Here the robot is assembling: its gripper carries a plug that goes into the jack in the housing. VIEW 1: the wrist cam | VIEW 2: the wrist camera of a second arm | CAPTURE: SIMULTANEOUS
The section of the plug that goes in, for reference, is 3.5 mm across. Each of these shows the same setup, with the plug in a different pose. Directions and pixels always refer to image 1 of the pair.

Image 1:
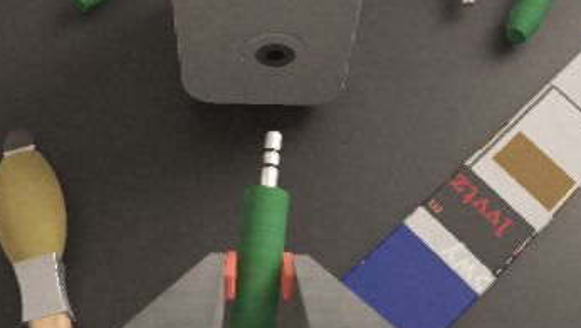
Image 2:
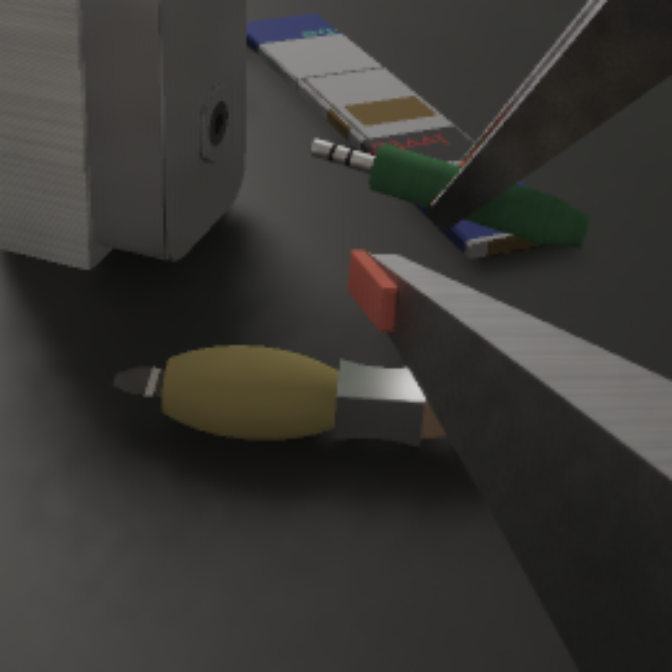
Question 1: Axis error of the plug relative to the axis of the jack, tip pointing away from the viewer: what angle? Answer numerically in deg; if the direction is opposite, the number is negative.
-3

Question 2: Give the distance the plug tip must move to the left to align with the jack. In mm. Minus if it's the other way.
-0.1

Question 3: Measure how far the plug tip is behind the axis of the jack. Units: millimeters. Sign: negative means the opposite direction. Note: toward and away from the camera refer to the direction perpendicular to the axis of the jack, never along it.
1.0

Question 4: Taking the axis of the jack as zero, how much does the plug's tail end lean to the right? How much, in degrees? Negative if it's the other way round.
-5
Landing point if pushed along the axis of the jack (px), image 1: (274, 58)
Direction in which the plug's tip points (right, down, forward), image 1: [0.10, -0.95, 0.29]

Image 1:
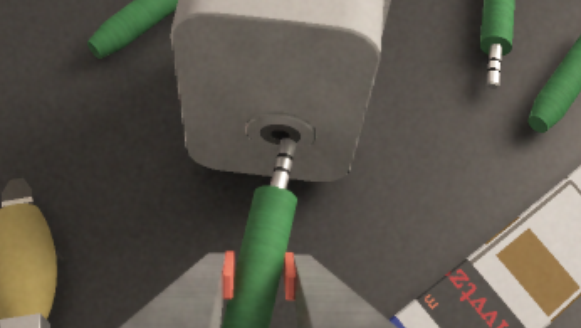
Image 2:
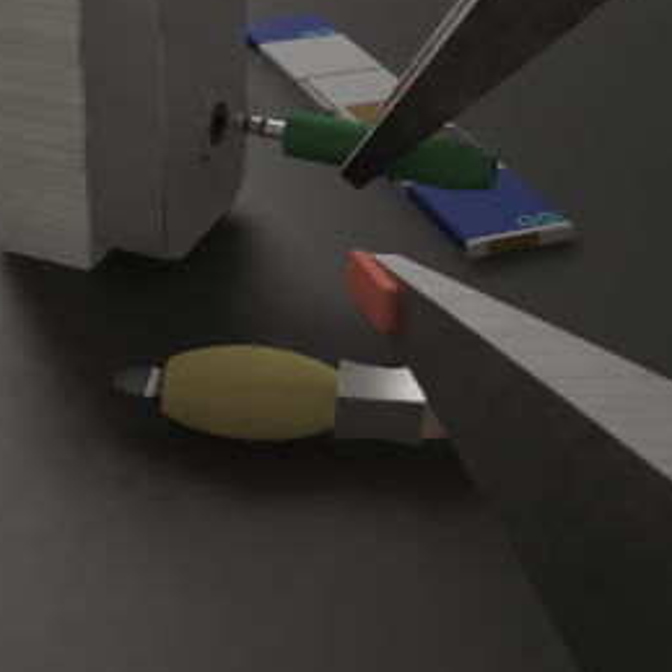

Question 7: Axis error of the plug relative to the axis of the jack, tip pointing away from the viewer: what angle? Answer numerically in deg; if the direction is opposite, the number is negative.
2

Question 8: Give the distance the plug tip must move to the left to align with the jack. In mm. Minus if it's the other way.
2.0

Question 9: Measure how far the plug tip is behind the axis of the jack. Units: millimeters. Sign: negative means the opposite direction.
-0.1

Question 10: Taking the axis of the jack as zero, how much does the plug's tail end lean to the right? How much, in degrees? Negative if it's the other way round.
-5
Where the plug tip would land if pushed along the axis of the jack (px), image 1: (289, 135)
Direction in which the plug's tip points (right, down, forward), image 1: [0.20, -0.90, 0.38]
